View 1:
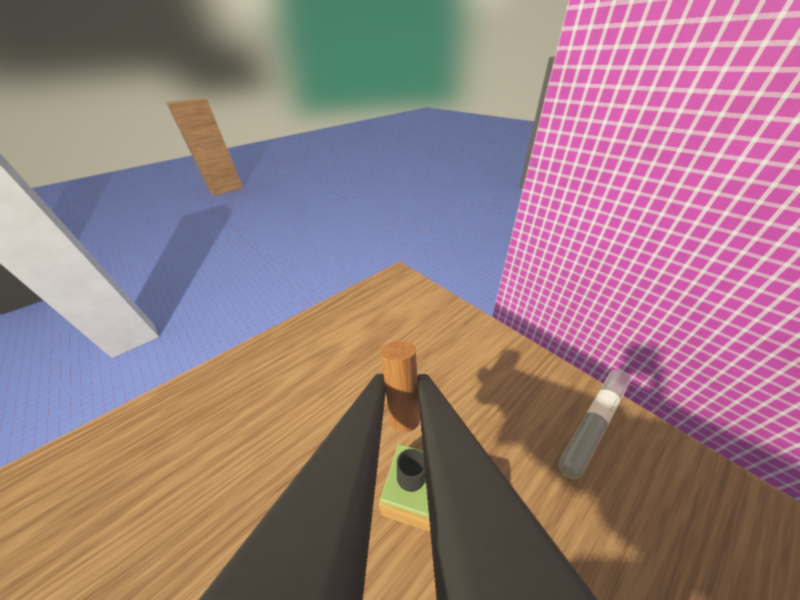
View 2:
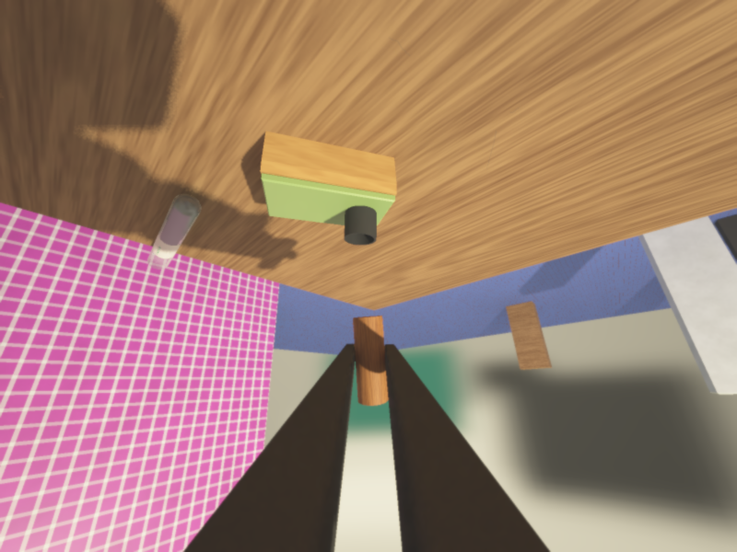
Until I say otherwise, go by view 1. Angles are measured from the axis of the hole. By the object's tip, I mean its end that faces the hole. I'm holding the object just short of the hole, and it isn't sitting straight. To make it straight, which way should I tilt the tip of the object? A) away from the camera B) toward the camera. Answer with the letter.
A
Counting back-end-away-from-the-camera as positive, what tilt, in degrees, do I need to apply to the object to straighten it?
-8 degrees
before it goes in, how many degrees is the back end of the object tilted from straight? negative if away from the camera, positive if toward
-8°
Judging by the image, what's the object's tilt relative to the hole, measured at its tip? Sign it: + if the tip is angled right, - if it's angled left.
5°
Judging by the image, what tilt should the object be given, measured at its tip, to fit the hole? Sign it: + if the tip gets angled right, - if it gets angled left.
-5°
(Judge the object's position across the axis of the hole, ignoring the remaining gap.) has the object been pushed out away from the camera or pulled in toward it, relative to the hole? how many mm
pulled in toward the camera, 2 mm
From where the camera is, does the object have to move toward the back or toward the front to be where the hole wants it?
back
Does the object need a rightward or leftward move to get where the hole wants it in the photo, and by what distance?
Rightward, 5 mm
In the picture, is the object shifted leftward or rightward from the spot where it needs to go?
It's shifted leftward.
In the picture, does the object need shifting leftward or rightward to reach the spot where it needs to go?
It needs shifting rightward.
